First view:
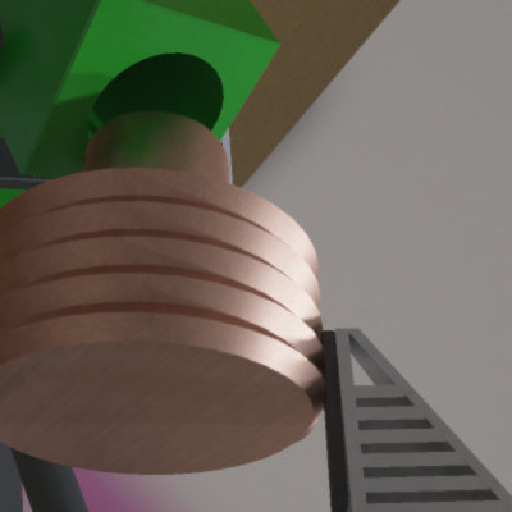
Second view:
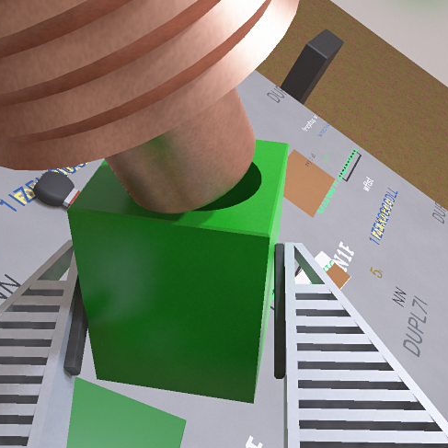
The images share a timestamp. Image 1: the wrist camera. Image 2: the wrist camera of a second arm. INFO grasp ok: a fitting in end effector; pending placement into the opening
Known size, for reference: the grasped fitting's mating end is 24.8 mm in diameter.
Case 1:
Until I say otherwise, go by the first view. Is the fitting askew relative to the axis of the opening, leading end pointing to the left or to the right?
Right

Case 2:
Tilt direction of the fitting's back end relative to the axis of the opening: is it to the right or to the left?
Left

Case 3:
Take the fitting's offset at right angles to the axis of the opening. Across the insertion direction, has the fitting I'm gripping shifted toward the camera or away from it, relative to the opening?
It has shifted away from the camera.

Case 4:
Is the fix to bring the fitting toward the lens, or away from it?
Toward the lens, 3.6 mm.

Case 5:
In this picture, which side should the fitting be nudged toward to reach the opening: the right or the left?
It should be nudged toward the right.

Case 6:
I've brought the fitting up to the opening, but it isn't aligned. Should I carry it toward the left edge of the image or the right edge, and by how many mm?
The right edge, 3.8 mm
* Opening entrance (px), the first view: [157, 116]
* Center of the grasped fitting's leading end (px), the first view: [157, 159]
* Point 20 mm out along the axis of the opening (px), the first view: [206, 198]
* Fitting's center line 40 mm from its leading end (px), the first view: [148, 364]
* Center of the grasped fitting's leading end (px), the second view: [192, 164]
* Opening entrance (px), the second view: [197, 175]
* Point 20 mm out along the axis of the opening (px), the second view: [196, 72]
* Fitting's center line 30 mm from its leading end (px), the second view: [107, 9]
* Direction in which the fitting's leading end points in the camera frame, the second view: [0.32, 0.60, 0.74]
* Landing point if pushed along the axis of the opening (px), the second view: [192, 189]
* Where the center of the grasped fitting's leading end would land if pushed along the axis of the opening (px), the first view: [146, 140]

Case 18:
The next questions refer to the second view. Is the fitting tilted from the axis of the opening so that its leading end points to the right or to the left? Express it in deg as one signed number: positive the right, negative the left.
22.8

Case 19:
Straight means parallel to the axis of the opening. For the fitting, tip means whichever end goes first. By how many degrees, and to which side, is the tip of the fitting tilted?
22.8° to the right
